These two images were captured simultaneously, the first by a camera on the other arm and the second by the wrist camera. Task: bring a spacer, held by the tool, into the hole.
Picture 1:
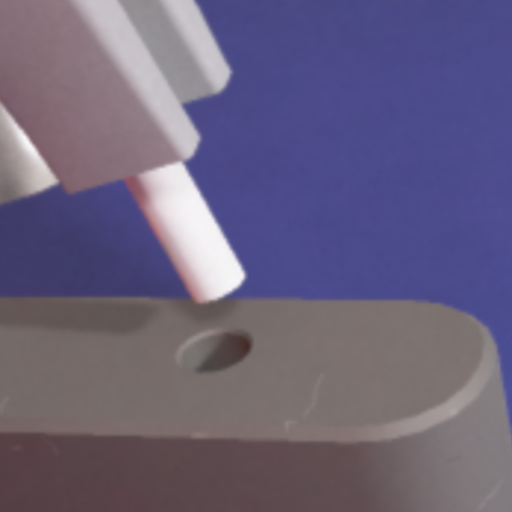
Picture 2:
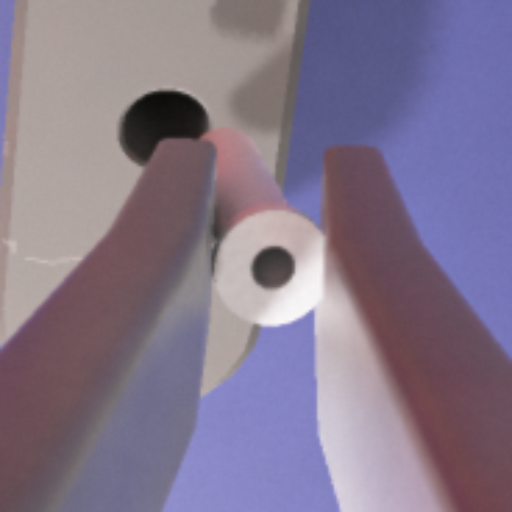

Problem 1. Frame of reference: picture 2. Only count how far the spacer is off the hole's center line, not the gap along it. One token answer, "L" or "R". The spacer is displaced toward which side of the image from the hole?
R
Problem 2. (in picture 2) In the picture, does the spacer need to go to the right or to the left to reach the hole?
It needs to go to the left.
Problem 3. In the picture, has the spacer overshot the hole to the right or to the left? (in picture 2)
It has overshot to the right.
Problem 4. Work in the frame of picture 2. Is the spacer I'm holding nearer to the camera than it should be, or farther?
It's farther than it should be.
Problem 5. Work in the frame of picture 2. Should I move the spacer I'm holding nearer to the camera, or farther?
I should move it nearer.
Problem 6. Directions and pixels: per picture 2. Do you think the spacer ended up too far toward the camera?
No
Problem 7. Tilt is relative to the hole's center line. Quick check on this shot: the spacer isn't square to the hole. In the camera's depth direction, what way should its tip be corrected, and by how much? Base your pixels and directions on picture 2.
Toward the camera, 16.2°
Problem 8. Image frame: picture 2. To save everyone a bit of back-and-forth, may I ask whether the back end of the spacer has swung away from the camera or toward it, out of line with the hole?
Toward
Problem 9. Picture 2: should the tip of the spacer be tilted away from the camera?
no
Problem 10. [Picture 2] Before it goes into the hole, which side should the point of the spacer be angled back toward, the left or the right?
It should be angled back toward the right.
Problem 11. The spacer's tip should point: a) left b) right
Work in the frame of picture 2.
b
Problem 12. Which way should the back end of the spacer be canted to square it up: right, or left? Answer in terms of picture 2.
It should be canted left.
